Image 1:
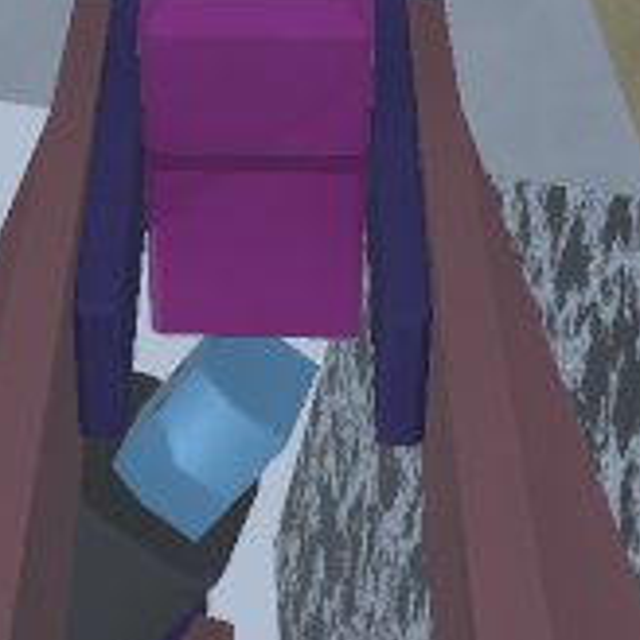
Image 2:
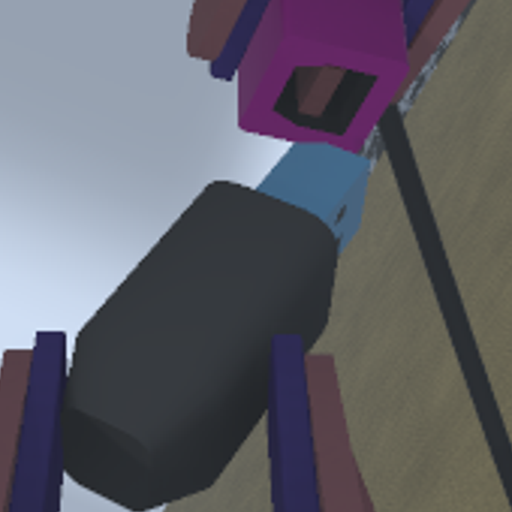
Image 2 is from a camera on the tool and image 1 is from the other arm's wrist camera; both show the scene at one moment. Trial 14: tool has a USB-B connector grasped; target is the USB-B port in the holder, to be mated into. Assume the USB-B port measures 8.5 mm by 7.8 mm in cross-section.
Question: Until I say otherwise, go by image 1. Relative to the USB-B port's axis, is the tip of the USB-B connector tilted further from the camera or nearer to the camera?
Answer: nearer
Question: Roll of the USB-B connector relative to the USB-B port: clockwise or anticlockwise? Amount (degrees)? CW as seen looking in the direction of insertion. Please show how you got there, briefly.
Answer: Across its tip, its midline runs from (213, 336) to (305, 403)
Matched to the USB-B port, that would run from (209, 349) to (308, 390)
So it's rolled about 18° anticlockwise
Answer: anticlockwise, 18°
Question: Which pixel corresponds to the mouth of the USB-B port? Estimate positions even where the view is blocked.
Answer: (257, 257)
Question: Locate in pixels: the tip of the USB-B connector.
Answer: (259, 370)
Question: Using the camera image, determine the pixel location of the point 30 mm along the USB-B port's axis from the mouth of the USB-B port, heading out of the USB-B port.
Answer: (255, 565)
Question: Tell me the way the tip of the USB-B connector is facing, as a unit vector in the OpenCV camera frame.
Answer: [0.49, -0.70, -0.52]
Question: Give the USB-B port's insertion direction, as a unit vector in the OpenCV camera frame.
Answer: [-0.02, -0.83, -0.56]
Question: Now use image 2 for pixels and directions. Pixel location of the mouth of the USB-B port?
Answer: (321, 97)
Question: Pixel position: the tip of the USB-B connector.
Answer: (329, 178)
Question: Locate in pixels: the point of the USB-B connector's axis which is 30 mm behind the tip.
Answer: (160, 390)
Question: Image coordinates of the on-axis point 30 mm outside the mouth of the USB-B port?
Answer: (339, 360)
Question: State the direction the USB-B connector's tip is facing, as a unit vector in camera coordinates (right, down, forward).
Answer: [0.54, -0.58, 0.61]
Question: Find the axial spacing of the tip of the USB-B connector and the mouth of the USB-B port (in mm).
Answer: 10.1 mm
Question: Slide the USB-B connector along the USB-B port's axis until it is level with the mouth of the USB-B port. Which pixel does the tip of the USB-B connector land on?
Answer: (323, 98)
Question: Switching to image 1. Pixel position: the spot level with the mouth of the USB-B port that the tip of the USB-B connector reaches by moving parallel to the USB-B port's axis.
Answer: (260, 257)
